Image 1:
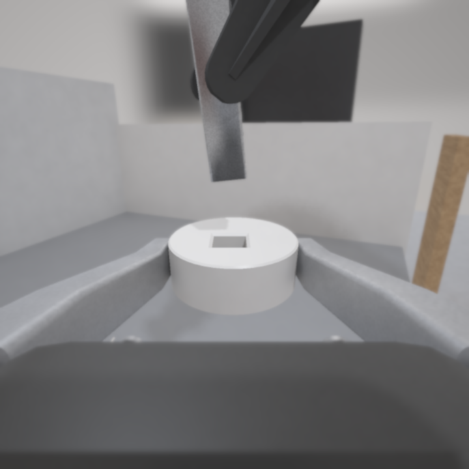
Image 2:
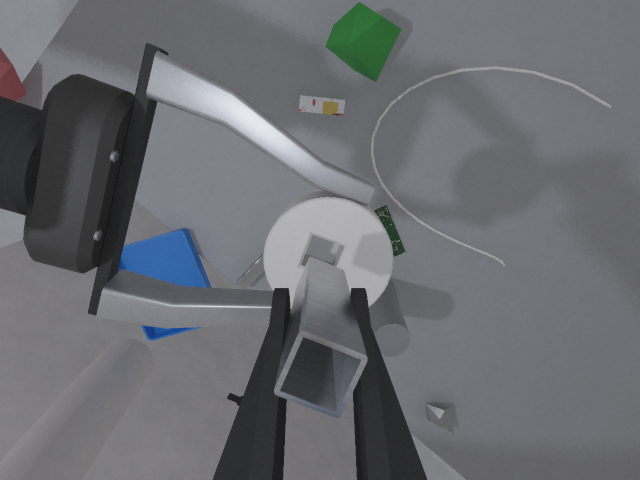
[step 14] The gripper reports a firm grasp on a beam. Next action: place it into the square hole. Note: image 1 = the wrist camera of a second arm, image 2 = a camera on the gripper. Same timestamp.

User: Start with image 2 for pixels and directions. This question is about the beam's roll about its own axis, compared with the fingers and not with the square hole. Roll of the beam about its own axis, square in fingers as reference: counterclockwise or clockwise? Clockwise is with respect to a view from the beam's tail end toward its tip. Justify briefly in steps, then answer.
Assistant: Across its tip, its midline runs from (302, 273) to (337, 287)
Square in the fingers, that would run from (300, 280) to (339, 280)
So it's rolled about 23° clockwise
Final answer: Clockwise

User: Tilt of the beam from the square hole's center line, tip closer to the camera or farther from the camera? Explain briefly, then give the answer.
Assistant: Tip at (320, 280)
50 mm back along its center line: (320, 334)
If it were straight, that would be at (314, 354)
The difference has a component of 19.0 px closer to the camera
At about 3.46 px/mm, that's 19.0 / 3.46 = 5.5 mm
Its tail end leans asin(5.5 / 50) = 6° that way, so its tip points farther from the camera
Final answer: Farther

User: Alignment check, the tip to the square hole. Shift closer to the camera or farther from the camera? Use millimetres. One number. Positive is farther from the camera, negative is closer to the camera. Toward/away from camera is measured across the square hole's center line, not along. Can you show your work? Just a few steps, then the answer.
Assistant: Image 2: tip at (320, 280), square hole at (322, 256)
Image 1: tip at (229, 176), square hole at (229, 239)
Let g be the gap along the axis, d the offset away from image 2's camera, and s the offset to the right in image 2
s ≈ -0.2 mm
In image 2 it looks 9.4 mm out along the axis: 0.31 g + 0.95 d = 9.4
In image 1 it looks 27.1 mm out along the axis: 0.92 g + 0.1 d + 0.37 s = 27.1
Solving: g = 29.5 mm, d = 0.3 mm
Final answer: -0.3

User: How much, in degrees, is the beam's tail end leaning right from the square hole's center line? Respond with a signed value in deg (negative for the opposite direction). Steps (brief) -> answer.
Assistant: Tip at (320, 280)
50 mm back along its center line: (320, 334)
If it were straight, that would be at (314, 354)
The difference has a component of 4.2 px right
At about 3.91 px/mm, that's 4.2 / 3.91 = 1.1 mm
Its tail end leans asin(1.1 / 50) = 1° that way, so its tip points left
Final answer: 1
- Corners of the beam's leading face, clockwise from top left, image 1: (214, 175), (247, 171), (247, 178), (210, 182)
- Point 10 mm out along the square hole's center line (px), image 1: (229, 219)
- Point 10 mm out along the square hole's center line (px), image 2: (322, 263)
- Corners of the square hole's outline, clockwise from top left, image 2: (312, 235), (344, 247), (332, 277), (300, 265)
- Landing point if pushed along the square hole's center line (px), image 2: (322, 256)
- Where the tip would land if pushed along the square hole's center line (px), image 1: (230, 240)
